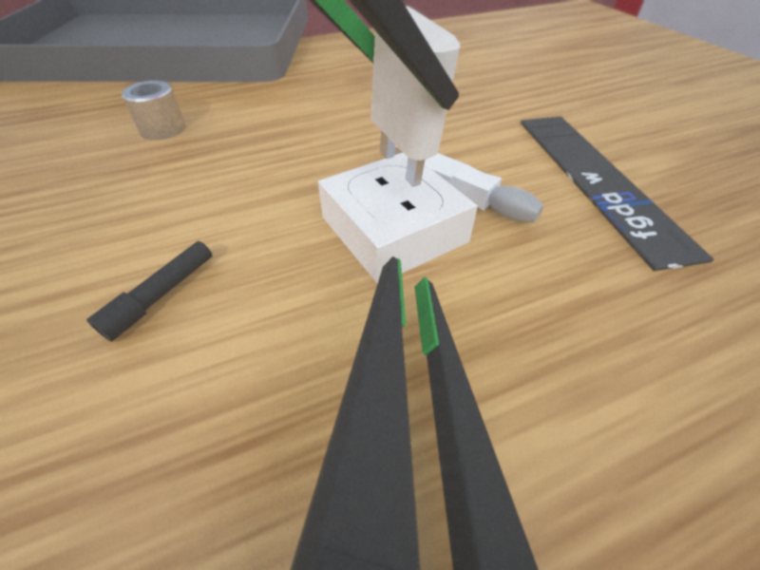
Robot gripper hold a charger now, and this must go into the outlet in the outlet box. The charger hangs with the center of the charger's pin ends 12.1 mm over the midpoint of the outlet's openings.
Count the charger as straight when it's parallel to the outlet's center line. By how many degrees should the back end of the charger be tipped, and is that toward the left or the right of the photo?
3.9°, toward the left.

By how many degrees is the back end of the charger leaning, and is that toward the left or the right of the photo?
3.9°, toward the right.
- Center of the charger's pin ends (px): (399, 168)
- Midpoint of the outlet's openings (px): (394, 192)

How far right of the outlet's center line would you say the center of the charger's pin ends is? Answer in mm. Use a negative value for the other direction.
+1.8

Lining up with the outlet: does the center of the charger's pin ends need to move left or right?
Left
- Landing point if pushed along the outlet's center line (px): (398, 191)
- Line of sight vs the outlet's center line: 54.6°

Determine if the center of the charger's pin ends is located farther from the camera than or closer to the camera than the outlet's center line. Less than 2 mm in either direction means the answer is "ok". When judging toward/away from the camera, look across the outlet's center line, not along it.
ok
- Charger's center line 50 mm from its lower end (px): (414, 44)

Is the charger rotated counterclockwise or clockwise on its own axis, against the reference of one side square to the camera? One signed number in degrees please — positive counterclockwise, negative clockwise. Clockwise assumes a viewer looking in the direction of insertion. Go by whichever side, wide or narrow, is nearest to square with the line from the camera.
+35.4

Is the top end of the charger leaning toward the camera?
Yes
